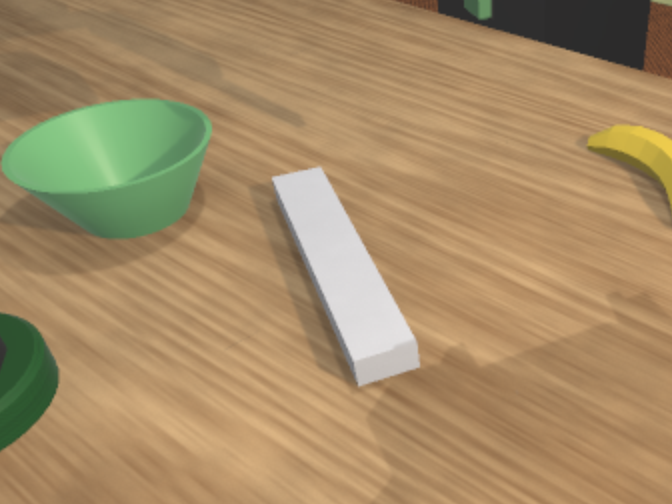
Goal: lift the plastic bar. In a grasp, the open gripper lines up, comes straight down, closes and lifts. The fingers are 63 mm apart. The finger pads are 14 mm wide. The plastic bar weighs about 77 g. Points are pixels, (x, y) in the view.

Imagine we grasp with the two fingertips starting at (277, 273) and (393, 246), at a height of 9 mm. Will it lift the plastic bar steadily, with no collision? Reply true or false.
true
